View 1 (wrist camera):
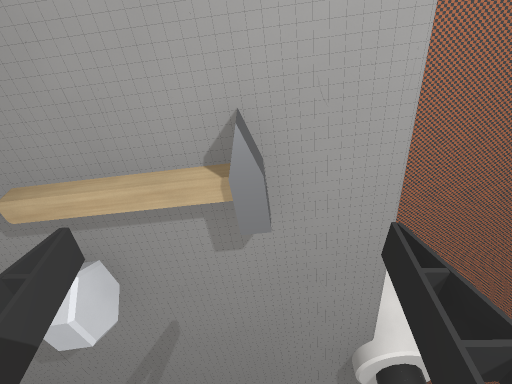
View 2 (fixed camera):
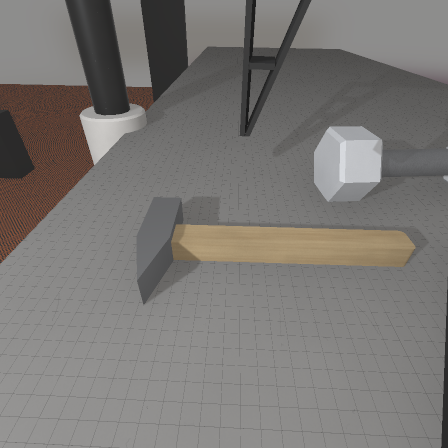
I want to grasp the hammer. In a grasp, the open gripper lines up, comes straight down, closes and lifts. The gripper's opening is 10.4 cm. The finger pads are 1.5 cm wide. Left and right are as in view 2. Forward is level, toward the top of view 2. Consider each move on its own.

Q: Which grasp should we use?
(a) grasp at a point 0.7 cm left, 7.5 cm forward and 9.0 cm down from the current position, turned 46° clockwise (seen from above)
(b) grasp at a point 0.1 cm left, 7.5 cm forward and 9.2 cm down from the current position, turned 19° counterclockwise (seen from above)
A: (b)

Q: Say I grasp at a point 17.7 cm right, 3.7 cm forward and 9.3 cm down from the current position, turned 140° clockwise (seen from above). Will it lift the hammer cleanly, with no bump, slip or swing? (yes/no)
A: no

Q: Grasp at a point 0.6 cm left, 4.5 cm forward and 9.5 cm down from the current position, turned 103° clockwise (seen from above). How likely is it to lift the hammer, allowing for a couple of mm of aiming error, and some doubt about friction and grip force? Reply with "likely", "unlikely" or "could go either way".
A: unlikely

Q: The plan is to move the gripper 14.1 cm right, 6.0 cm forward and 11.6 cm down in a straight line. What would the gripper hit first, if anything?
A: The hammer

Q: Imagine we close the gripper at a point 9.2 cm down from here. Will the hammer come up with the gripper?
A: Yes.
